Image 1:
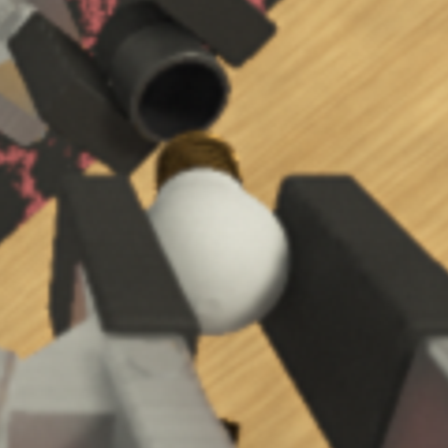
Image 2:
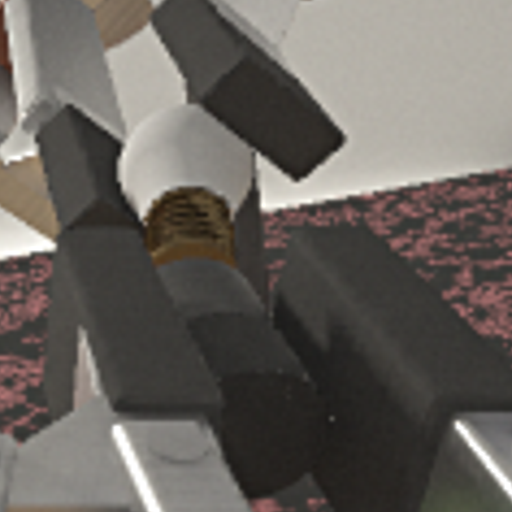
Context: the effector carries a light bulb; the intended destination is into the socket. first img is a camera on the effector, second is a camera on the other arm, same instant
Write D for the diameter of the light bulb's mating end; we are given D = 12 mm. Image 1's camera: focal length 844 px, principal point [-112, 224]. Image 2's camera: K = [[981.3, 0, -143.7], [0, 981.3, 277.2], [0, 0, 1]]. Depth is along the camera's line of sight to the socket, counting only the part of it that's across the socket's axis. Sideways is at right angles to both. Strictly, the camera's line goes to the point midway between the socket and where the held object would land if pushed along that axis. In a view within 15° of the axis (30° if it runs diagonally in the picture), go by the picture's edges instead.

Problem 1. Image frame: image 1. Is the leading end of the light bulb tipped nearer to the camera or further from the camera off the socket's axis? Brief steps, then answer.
Leading end at [196, 164]
30 mm back along its center line: [207, 286]
If it were straight, that would be at [282, 290]
The difference has a component of 33.6 px nearer to the camera
At about 6.05 px/mm, that's 33.6 / 6.05 = 5.6 mm
Its back end leans asin(5.6 / 30) = 11° that way, so its leading end points further from the camera
Answer: Further
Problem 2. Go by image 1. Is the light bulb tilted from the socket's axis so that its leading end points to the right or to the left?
Right
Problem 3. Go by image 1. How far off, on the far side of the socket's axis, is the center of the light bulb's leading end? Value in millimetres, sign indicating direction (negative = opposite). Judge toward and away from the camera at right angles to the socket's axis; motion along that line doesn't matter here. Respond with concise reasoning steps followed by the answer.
Image 1: leading end at [196, 164], socket at [180, 101]
Image 2: leading end at [191, 275], socket at [186, 315]
Let g be the gap along the axis, d the offset away from image 1's camera, and s the offset to the right in image 1
s ≈ -3.6 mm
In image 1 it looks 9.1 mm out along the axis: 0.55 g + 0.83 d + 0.02 s = 9.1
In image 2 it looks 4.7 mm out along the axis: 0.56 g - 0.8 d + 0.23 s = 4.7
Solving: g = 13.2 mm, d = 2.3 mm
Answer: 2.3
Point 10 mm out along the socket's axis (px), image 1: [203, 130]
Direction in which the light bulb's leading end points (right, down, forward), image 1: [0.24, -0.55, 0.80]
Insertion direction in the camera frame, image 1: [-0.05, -0.56, 0.82]
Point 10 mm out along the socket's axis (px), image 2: [167, 276]
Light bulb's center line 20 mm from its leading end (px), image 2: [186, 186]
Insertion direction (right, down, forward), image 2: [-0.04, 0.47, -0.88]
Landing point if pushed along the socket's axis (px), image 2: [218, 325]
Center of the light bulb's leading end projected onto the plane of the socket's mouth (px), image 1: [168, 123]
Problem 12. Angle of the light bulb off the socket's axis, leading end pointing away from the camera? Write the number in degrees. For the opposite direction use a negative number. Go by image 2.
7
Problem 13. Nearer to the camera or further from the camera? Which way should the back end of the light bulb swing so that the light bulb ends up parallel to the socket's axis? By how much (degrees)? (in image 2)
7° further
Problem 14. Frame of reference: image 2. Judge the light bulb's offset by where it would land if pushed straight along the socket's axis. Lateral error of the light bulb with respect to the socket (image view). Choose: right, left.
Right
